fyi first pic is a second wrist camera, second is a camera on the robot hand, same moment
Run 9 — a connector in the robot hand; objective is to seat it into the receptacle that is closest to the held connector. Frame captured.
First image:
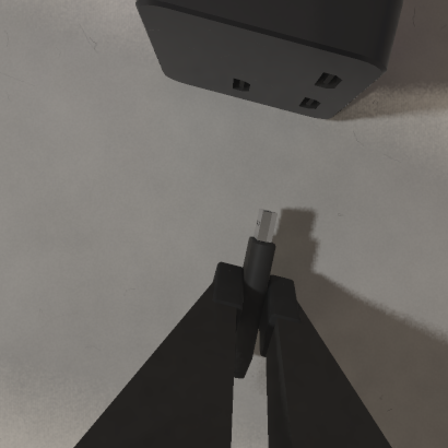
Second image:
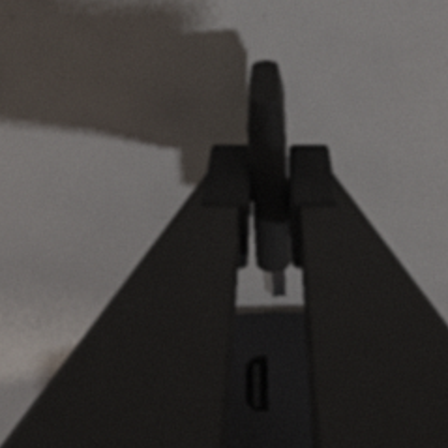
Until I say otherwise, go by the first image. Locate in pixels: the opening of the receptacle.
[309, 104]
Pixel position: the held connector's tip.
[268, 210]
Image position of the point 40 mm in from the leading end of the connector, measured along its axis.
[240, 343]
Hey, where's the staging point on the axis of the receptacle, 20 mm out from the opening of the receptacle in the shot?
[293, 167]
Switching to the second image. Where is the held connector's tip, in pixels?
[275, 272]
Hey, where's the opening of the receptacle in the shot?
[256, 382]
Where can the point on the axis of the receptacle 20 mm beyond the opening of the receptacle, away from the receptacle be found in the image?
[256, 322]
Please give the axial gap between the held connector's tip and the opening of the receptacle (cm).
3.44 cm
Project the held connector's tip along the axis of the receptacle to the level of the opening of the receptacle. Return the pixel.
[274, 380]
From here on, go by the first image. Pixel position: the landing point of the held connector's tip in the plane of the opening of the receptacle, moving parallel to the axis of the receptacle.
[296, 100]
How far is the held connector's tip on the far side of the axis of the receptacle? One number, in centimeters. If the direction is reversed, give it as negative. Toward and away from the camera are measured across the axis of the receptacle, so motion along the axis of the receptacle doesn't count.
+0.03
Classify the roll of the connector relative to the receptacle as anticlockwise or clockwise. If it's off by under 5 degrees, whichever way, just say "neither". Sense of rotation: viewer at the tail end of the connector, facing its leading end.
neither
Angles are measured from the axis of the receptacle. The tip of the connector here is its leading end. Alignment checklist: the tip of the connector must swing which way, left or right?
right
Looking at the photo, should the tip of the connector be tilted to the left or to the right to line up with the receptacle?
To the right.
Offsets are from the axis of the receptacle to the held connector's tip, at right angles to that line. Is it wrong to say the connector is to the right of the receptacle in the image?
Yes
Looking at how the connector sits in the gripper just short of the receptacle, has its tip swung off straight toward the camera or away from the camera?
Its tip has swung 2° toward the camera.
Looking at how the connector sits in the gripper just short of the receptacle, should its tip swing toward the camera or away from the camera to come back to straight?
Its tip should swing 2° away from the camera.
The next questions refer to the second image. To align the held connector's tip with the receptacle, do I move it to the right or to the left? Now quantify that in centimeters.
Left, 0.41 cm
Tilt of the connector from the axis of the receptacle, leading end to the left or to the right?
Right
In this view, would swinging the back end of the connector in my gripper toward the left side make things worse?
Yes
